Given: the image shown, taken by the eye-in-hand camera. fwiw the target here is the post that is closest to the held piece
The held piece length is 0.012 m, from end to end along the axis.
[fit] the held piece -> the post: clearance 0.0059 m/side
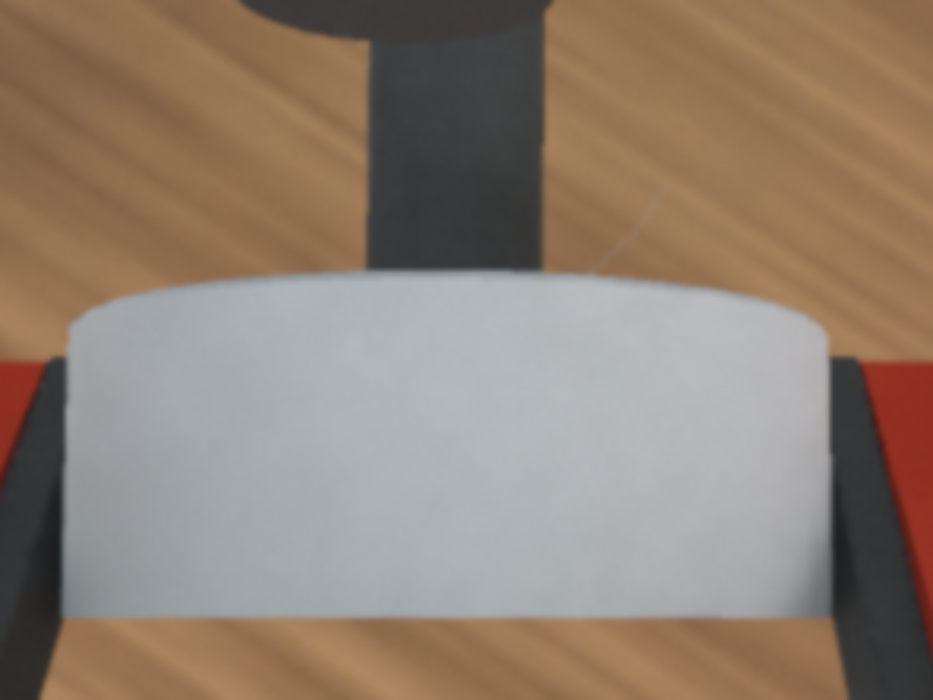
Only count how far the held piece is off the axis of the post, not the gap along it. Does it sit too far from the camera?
No.
